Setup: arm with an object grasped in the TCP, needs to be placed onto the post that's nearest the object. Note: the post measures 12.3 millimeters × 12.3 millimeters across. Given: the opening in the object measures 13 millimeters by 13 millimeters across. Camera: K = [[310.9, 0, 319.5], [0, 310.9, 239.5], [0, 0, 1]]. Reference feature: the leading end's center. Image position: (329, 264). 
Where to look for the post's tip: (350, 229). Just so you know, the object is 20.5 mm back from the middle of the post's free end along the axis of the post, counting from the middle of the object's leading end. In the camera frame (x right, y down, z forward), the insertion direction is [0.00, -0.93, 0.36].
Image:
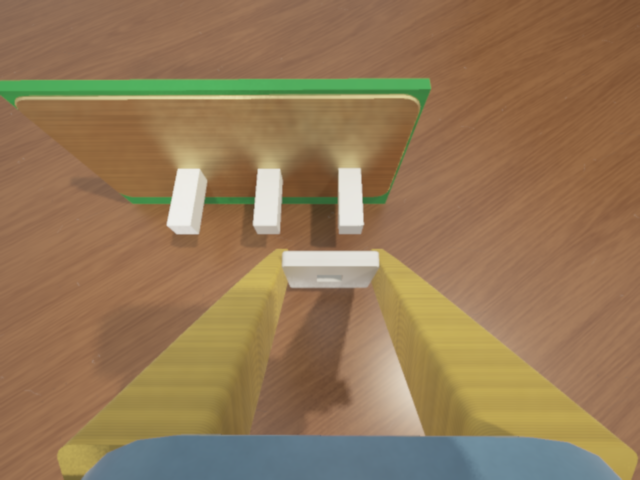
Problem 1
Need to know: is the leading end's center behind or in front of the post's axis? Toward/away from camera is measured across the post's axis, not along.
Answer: in front
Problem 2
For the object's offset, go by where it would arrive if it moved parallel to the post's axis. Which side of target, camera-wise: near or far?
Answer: Near.
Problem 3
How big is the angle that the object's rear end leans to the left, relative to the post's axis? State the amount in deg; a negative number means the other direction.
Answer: 0
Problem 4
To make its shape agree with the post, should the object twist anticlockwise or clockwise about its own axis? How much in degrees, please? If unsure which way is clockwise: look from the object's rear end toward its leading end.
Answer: 0°
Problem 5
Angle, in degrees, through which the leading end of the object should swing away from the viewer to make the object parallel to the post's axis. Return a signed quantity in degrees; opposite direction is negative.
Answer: 0
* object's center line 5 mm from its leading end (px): (329, 274)
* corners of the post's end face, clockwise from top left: (339, 225), (363, 225), (360, 234), (338, 234)
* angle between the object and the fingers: 53°
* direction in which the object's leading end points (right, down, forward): [0.00, -0.93, 0.36]
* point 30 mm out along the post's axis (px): (352, 284)
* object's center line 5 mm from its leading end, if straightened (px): (329, 274)
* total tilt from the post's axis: 0°
